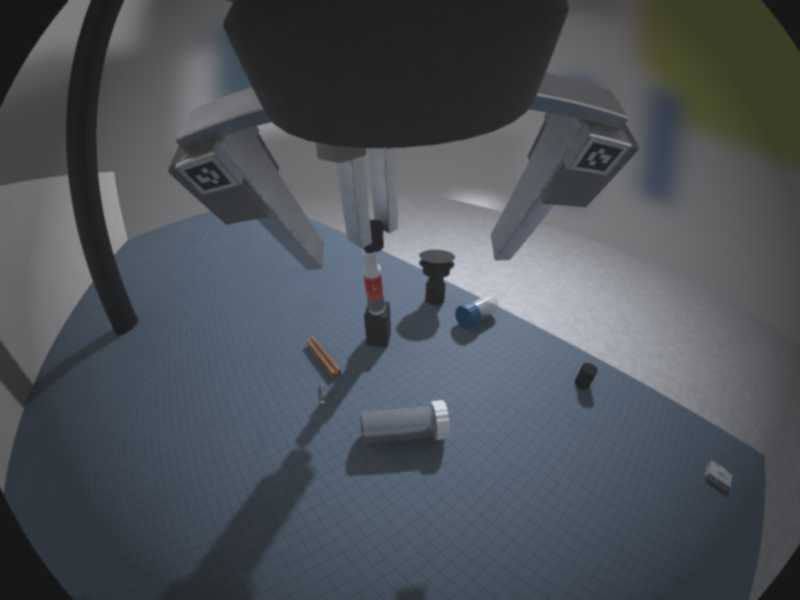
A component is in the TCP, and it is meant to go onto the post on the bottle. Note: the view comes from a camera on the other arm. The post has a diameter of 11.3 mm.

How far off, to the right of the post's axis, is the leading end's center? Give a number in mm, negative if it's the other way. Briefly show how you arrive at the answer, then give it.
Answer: Leading end at (373, 246), post at (369, 251)
Gap along the axis ≈ 6.6 mm
Pushed straight on, it lands at (374, 253)
Its miss has a component of 4.4 px to the right
Scale that way ≈ 1.21 px/mm
Offset = 4.4 / 1.21 = 3.6 mm
Answer: 3.6
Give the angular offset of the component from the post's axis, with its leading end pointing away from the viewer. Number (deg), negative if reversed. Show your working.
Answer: If it were straight, the component would be seen about 58° from end-on
It's seen about 56° from end-on
Its back end leans 58 - 56 = 2° toward the viewer, so its leading end points away from the viewer
Answer: 2
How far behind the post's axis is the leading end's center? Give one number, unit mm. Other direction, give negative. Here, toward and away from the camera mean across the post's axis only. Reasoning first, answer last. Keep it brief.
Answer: Leading end at (373, 246), post at (369, 251)
Gap along the axis ≈ 6.6 mm
Pushed straight on, it lands at (374, 253)
Its miss has a component of 2.9 px toward the viewer
Scale that way ≈ 0.67 px/mm
Offset = 2.9 / 0.67 = 4.3 mm
Answer: -4.3
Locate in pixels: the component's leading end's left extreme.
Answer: (362, 248)
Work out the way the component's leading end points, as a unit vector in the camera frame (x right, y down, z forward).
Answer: [-0.03, 0.72, 0.69]
